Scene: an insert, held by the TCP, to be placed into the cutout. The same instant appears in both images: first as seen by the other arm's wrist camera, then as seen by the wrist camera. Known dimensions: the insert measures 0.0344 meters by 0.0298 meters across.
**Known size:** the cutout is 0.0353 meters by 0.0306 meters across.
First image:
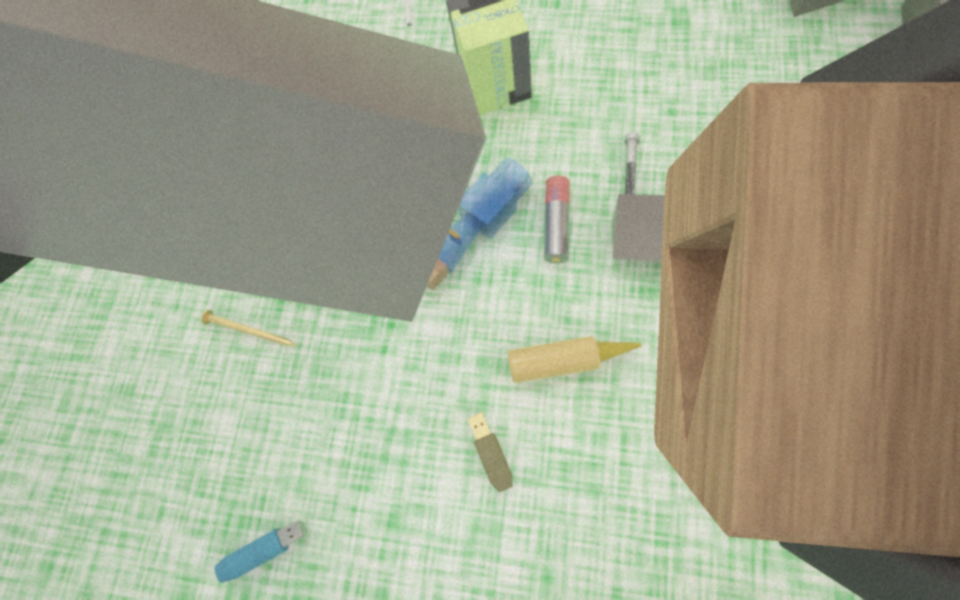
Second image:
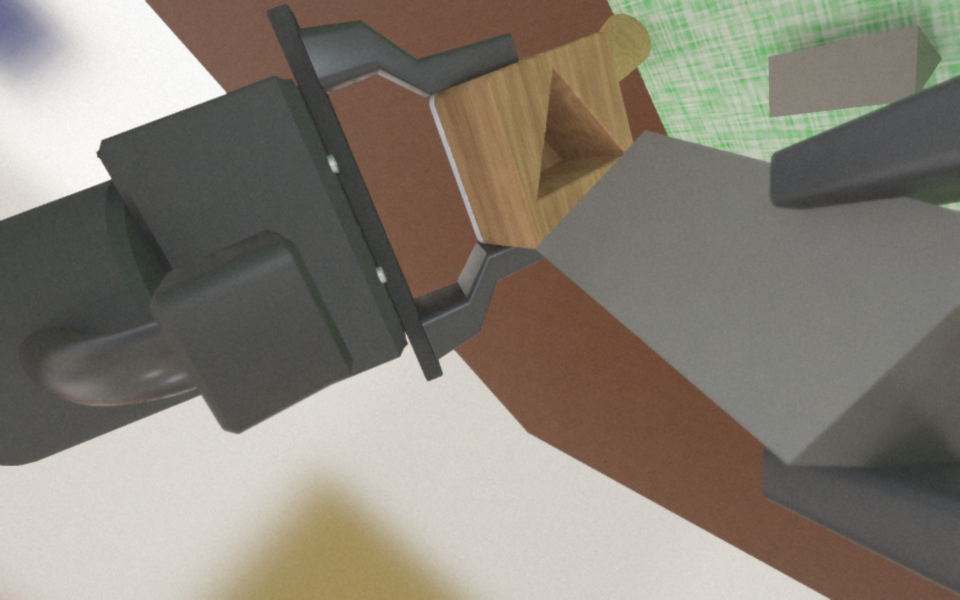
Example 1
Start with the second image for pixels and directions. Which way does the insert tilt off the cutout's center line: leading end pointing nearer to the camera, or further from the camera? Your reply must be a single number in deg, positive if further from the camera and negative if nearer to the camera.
15
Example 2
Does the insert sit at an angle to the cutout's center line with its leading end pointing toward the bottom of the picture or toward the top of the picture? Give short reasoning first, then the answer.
Leading end at x=614, y=218
50 mm back along its center line: x=778, y=309
If it were straight, that would be at x=849, y=226
The difference has a component of 74.8 px toward the bottom of the picture
At about 6.53 px/mm, that's 74.8 / 6.53 = 11.5 mm
Its back end leans asin(11.5 / 50) = 13° that way, so its leading end points toward the top of the picture
Answer: Up
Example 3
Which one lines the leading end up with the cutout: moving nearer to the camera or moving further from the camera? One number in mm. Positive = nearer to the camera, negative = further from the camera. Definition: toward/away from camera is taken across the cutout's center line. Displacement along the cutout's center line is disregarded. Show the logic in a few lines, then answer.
The second image: leading end at x=614, y=218, cutout at x=574, y=141
The first image: leading end at x=448, y=177, cutout at x=689, y=308
Let g be the gap along the axis, d the offset away from the second image's camera, and s the offset downward in the second image
s ≈ 19.5 mm
In the second image it looks 7.4 mm out along the axis: 0.65 g + 0.75 d - 0.07 s = 7.4
In the first image it looks 25.6 mm out along the axis: 0.97 g + 0.22 d - 0.08 s = 25.6
Solving: g = 31.6 mm, d = -15.7 mm
Answer: -15.7
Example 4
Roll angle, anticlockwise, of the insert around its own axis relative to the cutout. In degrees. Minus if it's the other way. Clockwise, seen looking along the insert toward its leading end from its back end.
-31
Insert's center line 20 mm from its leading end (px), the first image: x=260, y=135
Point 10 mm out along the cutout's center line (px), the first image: x=617, y=305
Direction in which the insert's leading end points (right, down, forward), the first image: [0.96, 0.17, 0.20]
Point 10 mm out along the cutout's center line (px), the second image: x=599, y=138
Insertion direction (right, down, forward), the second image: [-0.51, -0.15, 0.84]
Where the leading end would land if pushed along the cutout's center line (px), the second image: x=531, y=216
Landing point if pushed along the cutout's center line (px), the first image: x=746, y=182
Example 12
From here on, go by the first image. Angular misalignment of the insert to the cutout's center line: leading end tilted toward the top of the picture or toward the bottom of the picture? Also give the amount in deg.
Down, 9 degrees
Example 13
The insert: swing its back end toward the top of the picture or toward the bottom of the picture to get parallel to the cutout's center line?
Down
